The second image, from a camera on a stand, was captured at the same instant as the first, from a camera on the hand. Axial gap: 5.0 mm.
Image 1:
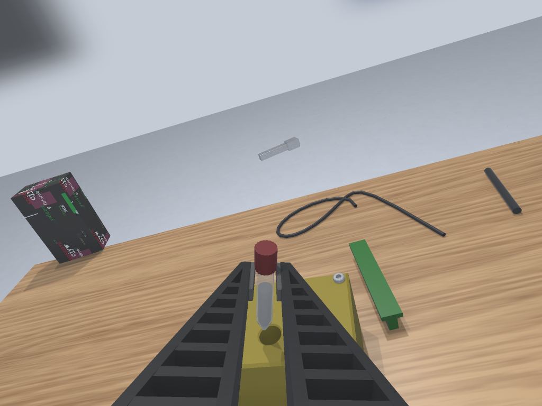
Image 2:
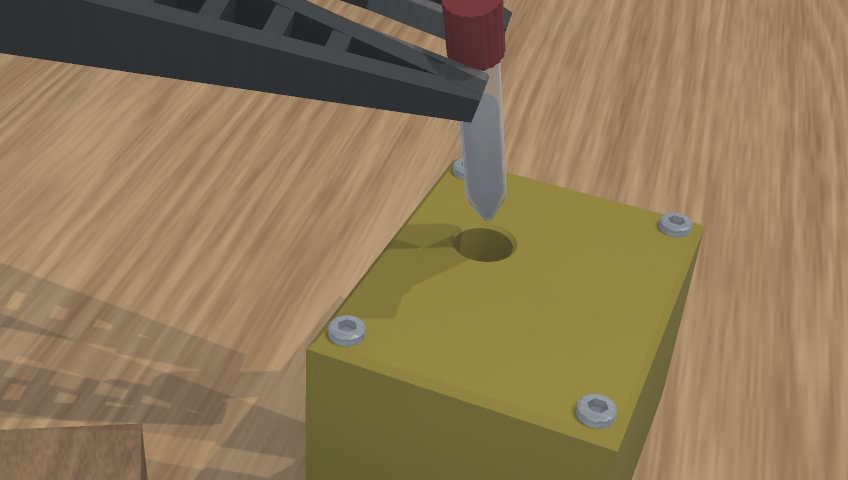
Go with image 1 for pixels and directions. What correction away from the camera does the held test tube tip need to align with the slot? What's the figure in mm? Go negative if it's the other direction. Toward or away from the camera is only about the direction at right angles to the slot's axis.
-0.5

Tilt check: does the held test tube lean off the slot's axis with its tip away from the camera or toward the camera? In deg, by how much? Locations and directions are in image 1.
10 degrees away

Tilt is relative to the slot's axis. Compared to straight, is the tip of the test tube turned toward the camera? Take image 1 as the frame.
No

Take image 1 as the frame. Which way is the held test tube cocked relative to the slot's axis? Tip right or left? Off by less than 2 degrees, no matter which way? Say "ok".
left

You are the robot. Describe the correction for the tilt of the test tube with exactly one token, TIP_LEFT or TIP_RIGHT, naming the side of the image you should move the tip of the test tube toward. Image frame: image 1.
TIP_RIGHT
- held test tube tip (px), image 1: (264, 328)
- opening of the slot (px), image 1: (269, 334)
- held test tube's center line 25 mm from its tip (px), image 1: (264, 296)
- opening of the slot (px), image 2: (483, 241)
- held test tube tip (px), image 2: (487, 217)
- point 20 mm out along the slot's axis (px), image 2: (493, 157)
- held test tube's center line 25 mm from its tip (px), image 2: (481, 130)
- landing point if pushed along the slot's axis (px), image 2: (485, 237)
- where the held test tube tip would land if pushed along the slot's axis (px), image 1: (266, 334)

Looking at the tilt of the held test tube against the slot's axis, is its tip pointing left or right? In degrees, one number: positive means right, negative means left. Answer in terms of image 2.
7

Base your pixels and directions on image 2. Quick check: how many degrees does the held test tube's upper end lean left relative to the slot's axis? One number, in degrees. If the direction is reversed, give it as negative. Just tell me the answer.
7

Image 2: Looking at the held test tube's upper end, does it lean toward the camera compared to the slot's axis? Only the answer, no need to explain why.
yes

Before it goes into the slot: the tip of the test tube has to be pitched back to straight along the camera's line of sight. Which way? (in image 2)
Toward the lens
